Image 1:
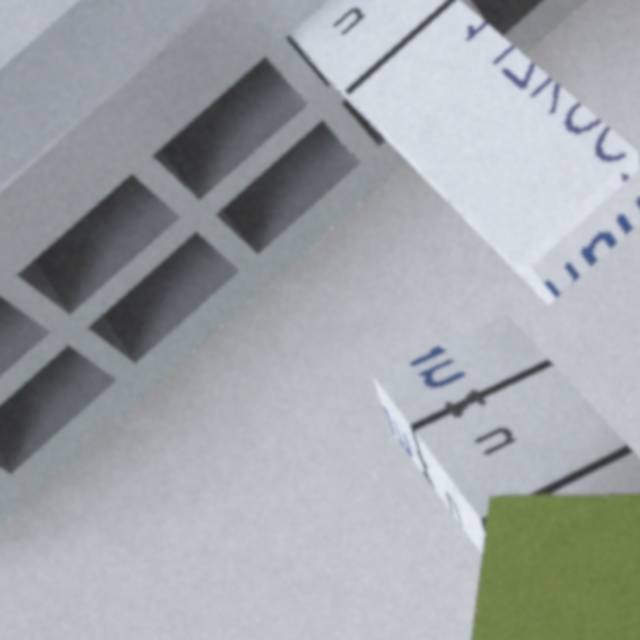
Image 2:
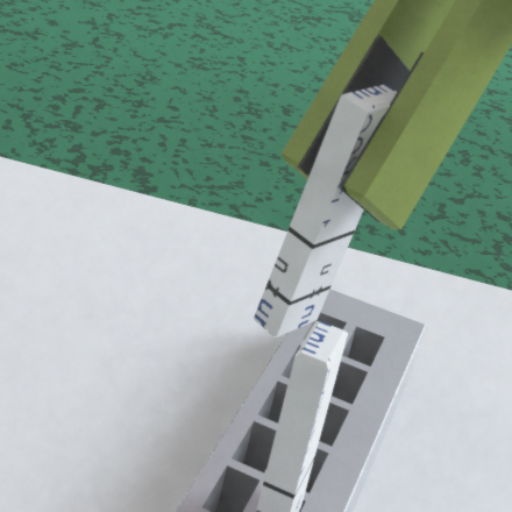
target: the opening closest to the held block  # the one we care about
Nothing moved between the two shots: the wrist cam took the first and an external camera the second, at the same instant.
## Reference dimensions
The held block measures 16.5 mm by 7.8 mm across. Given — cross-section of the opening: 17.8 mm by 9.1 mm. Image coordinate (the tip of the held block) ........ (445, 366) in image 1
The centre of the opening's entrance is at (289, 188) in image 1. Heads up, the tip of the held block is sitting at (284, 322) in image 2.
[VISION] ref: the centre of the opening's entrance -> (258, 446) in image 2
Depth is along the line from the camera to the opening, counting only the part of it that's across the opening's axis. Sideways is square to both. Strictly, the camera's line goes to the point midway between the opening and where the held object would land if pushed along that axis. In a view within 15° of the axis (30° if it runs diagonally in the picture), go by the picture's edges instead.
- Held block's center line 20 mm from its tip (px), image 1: (525, 464)
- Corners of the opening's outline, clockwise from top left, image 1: (214, 214), (322, 119), (361, 162), (257, 254)
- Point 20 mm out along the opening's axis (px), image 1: (360, 270)
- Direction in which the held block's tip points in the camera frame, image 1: [-0.52, -0.52, 0.68]
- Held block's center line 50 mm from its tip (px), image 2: (352, 156)
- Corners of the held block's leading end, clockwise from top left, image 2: (257, 322), (293, 307), (310, 321), (274, 337)
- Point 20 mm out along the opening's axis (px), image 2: (273, 385)
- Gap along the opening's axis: 3.95 cm
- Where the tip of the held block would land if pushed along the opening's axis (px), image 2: (254, 444)
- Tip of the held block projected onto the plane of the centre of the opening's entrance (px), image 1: (295, 193)
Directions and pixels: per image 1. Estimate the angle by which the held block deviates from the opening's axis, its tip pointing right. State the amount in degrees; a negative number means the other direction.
1
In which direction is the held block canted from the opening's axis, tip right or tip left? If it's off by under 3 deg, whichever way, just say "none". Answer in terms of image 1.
none
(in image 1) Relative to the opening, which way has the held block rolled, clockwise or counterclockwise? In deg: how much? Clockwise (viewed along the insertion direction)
Clockwise, 22 deg
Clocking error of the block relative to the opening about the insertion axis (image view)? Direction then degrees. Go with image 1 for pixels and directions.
CW 22 deg
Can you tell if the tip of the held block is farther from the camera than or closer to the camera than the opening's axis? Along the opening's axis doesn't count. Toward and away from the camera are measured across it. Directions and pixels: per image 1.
Farther
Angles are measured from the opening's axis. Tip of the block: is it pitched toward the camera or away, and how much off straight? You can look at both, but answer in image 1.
Away, 7°
